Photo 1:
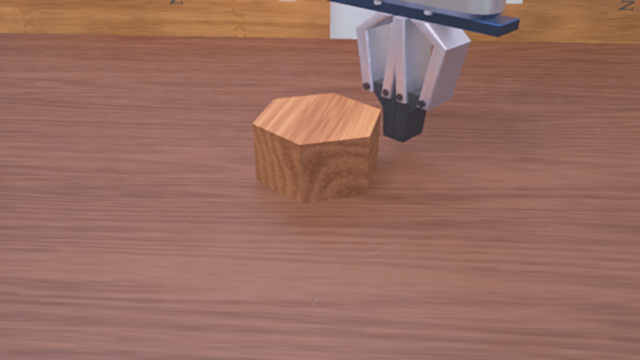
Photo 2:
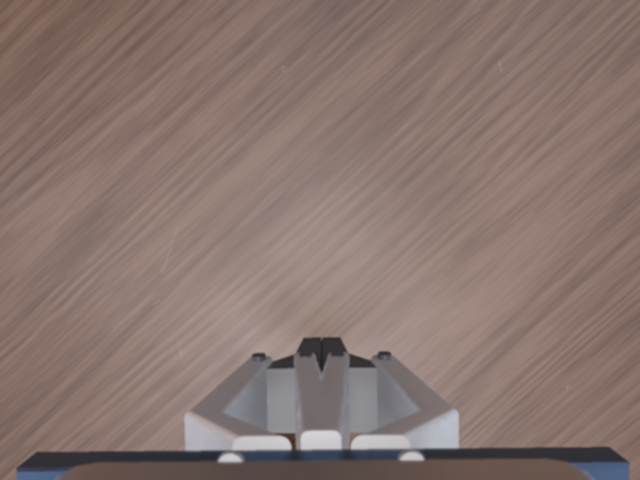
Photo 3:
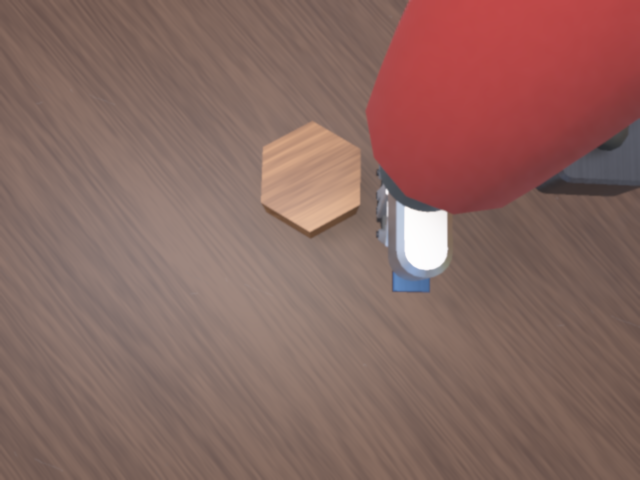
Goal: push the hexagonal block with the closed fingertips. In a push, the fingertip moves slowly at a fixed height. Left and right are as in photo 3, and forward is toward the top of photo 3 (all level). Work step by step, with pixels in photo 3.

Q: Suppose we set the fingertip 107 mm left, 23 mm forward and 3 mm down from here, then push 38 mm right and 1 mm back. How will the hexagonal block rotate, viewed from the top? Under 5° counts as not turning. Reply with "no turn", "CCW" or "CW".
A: Center of mass: [311, 182]
Path: [238, 180] to [292, 181]
Looking along the push, its line passes 2 mm left of the center of mass.
That leaves almost no lever to turn it.
Answer: no turn
